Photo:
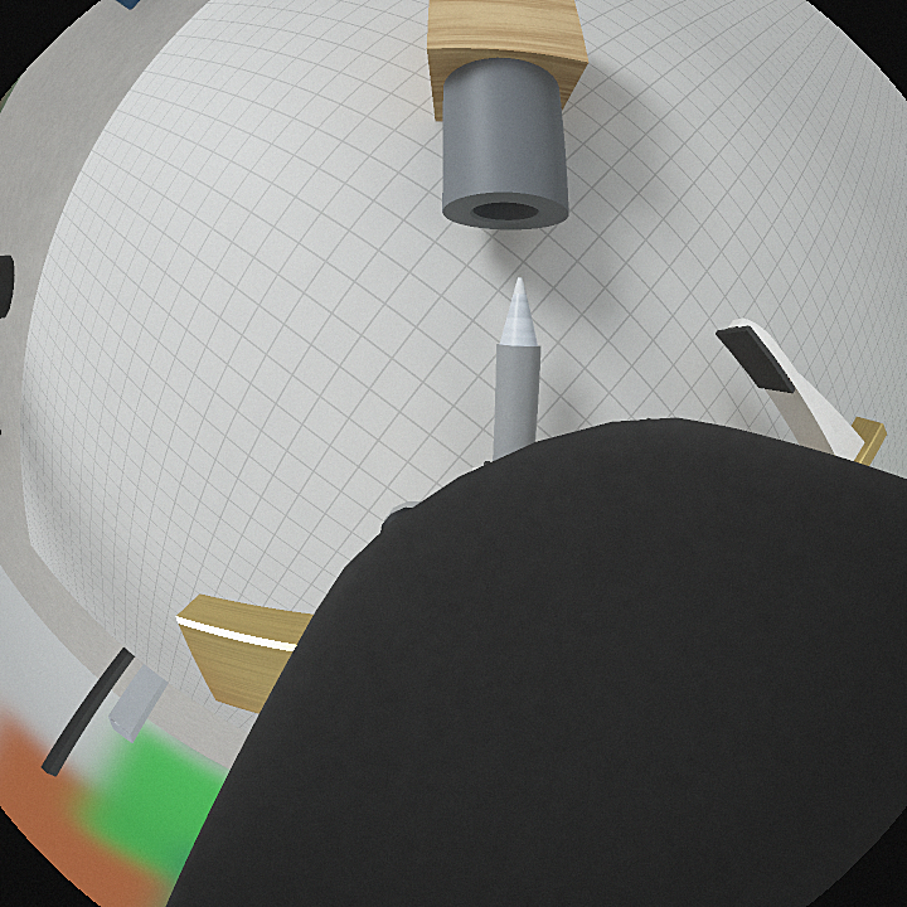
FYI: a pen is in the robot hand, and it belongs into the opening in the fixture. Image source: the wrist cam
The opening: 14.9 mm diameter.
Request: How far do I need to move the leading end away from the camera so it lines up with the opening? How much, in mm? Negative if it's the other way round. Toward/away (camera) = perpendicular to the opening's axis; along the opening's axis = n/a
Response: 0.1
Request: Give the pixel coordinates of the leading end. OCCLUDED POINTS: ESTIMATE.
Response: (520, 277)
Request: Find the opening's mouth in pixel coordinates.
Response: (505, 213)
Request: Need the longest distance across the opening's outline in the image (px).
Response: 65
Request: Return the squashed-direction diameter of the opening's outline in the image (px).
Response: 19
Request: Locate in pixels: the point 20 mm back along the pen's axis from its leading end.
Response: (518, 363)
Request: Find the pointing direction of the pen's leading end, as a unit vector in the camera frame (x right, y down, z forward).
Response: [0.00, -0.94, -0.35]
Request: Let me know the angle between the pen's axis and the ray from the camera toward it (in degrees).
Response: 82
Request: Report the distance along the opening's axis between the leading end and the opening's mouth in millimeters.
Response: 15.6 mm
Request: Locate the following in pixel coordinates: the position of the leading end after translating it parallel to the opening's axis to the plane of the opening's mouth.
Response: (519, 214)
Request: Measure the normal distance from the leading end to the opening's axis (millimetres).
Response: 3.2
